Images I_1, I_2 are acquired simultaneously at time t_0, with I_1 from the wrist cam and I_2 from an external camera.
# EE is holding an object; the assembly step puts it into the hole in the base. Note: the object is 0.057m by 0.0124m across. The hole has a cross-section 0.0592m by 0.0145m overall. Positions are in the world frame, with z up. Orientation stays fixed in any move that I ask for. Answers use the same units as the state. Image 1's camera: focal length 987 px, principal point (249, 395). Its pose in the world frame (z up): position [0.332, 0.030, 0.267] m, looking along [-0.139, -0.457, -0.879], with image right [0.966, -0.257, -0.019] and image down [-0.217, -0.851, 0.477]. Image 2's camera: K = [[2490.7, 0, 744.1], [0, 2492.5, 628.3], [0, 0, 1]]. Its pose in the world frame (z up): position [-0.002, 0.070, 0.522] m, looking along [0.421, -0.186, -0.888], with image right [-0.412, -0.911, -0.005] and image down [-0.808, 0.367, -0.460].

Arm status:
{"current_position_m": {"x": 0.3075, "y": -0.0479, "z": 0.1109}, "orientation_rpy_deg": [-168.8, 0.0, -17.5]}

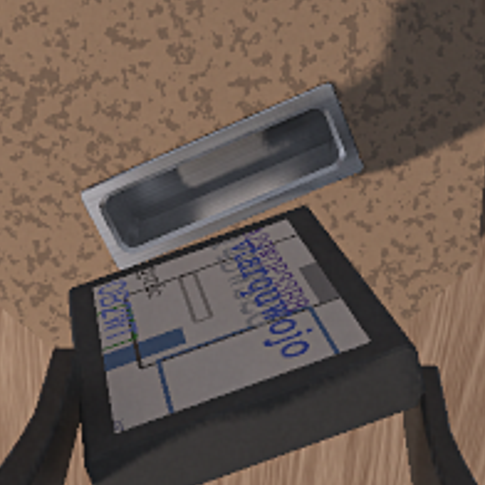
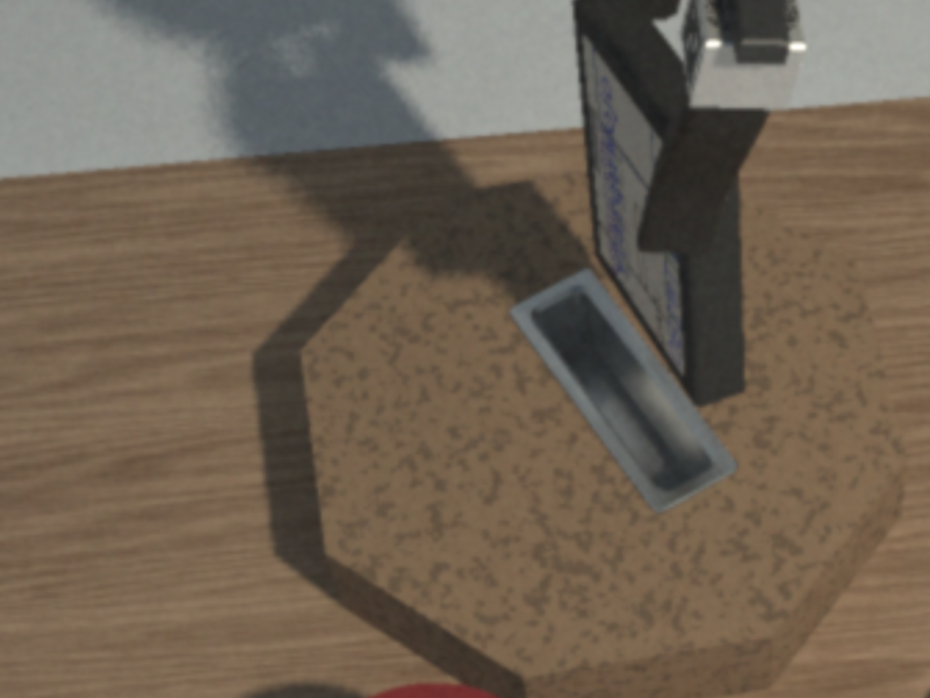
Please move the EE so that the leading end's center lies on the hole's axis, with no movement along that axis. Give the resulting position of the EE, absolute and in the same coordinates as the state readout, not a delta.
{"x": 0.3146, "y": -0.0381, "z": 0.1109}
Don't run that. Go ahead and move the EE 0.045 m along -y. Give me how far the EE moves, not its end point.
{"x": 0.0000, "y": -0.0450, "z": 0.0000}
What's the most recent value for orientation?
[-168.8, 0.0, -17.5]
